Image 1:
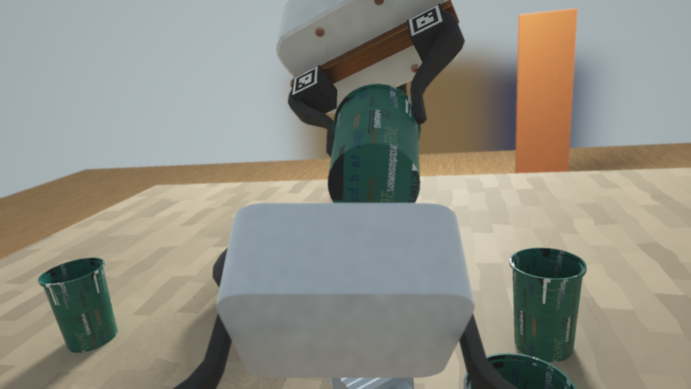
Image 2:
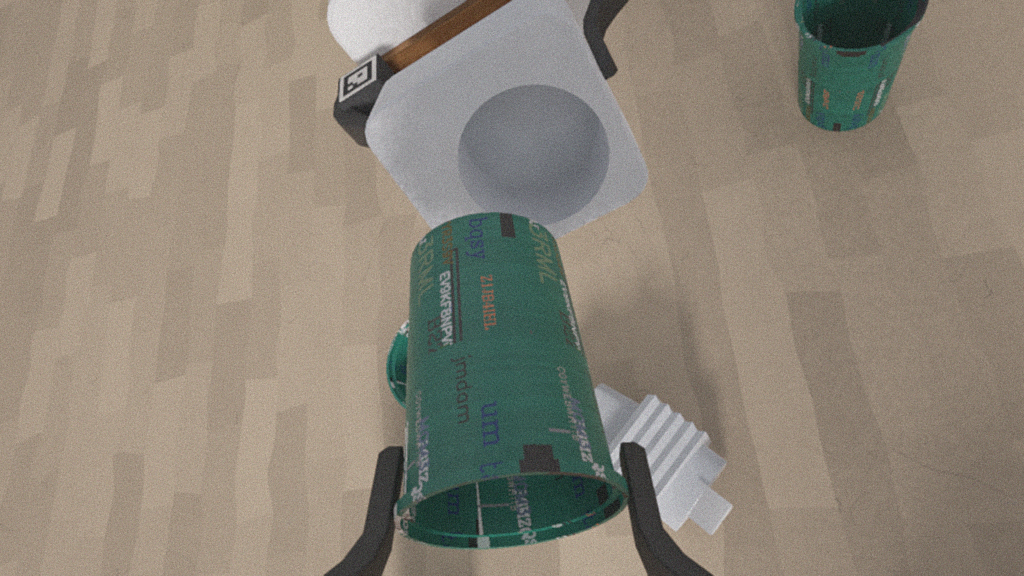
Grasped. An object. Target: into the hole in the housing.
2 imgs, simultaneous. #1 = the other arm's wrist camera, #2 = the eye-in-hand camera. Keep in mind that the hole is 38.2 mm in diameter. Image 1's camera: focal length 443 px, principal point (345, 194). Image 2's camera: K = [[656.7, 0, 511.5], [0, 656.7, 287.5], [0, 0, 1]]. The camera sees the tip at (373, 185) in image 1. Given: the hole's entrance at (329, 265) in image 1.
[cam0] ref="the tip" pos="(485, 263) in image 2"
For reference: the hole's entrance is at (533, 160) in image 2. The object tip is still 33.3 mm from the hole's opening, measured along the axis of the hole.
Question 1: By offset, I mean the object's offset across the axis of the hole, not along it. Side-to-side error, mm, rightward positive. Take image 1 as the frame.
15 mm

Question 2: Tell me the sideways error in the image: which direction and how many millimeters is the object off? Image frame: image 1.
Right, 15 mm

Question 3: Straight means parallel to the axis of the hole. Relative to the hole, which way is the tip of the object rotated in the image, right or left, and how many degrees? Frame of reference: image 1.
Left, 4 degrees

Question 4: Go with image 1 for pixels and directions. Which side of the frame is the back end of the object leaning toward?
Right

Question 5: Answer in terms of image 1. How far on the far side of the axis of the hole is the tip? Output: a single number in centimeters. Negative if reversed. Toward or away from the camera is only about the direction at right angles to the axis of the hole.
0.2

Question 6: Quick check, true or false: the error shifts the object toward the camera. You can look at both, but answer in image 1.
False

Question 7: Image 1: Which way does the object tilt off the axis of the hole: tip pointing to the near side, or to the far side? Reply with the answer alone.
near side

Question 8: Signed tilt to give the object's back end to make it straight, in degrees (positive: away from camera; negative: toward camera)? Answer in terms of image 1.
-19°
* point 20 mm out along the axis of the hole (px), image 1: (330, 212)
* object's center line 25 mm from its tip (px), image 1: (375, 154)
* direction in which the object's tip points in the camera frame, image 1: [-0.08, 0.51, -0.86]
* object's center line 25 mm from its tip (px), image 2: (496, 363)
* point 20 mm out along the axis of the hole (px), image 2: (537, 196)
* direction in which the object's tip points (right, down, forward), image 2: [-0.11, -0.80, 0.58]
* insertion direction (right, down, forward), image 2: [-0.01, -0.57, 0.82]
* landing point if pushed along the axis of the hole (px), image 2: (488, 193)
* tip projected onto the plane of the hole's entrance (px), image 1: (377, 269)

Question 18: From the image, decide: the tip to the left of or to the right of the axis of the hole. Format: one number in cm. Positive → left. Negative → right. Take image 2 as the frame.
1.2

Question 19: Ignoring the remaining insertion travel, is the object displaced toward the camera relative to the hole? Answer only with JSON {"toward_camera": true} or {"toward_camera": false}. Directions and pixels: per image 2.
{"toward_camera": false}
